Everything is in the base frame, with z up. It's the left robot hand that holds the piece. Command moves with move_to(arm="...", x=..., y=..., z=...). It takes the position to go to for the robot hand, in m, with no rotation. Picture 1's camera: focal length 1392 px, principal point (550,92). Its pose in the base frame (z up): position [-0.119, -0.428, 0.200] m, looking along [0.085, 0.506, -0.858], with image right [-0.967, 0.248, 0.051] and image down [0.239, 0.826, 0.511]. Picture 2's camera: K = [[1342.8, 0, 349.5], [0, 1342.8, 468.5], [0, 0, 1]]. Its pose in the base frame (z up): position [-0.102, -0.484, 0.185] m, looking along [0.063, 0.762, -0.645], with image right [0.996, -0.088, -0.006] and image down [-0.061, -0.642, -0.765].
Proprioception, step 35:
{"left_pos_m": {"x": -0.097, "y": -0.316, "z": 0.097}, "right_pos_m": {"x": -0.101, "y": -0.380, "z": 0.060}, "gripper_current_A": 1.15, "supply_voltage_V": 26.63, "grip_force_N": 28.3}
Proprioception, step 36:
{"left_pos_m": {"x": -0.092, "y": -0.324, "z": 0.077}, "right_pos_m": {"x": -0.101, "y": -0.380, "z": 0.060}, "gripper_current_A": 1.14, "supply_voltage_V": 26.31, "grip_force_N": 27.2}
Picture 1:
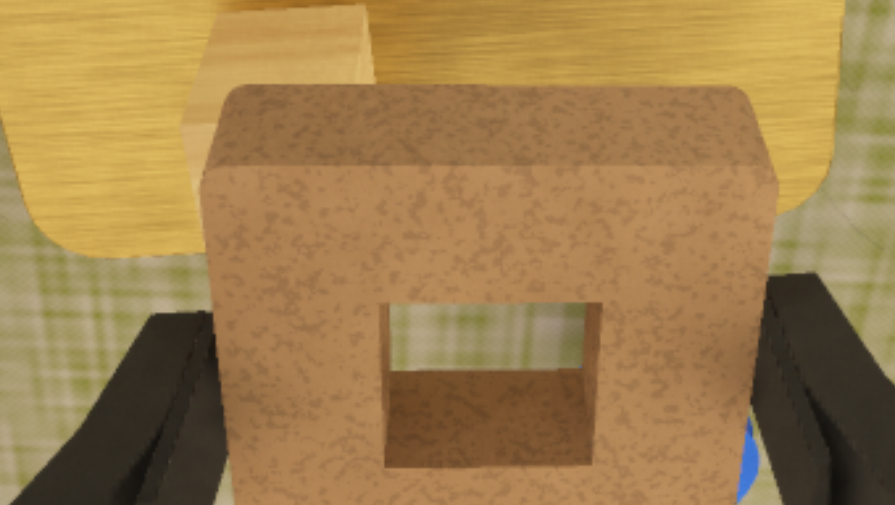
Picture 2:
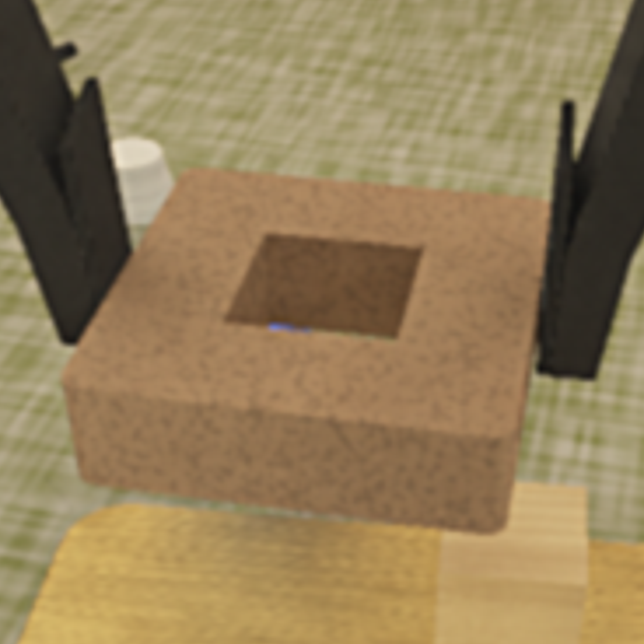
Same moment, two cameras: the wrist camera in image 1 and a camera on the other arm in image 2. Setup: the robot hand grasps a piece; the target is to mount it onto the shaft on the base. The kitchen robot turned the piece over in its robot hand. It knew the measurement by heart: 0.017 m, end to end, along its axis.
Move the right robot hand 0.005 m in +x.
move_to(arm="right", x=-0.096, y=-0.380, z=0.060)
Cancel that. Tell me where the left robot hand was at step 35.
{"x": -0.097, "y": -0.316, "z": 0.097}
